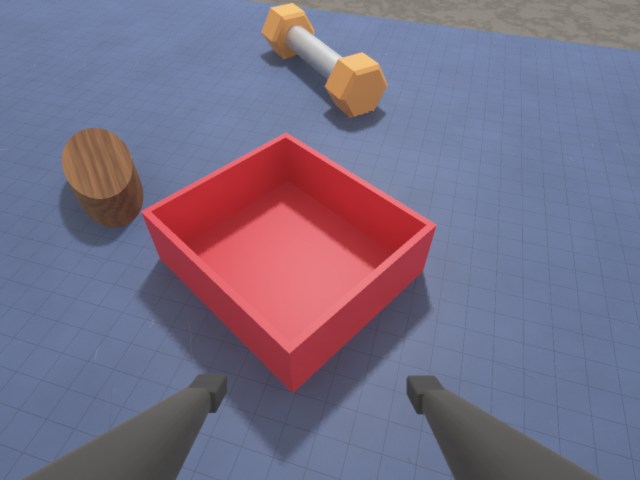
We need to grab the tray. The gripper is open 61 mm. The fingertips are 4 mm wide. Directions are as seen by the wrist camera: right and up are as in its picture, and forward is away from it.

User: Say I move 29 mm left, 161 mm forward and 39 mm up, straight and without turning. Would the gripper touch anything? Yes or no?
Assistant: Yes

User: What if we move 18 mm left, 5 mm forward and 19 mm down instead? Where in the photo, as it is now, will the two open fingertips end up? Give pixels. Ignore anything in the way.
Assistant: [177, 432] and [350, 433]

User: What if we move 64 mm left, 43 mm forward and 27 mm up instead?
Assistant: [101, 289] and [241, 290]

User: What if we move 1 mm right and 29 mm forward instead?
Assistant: [243, 360] and [394, 362]

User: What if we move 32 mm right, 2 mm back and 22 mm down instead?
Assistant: [322, 450] and [503, 451]
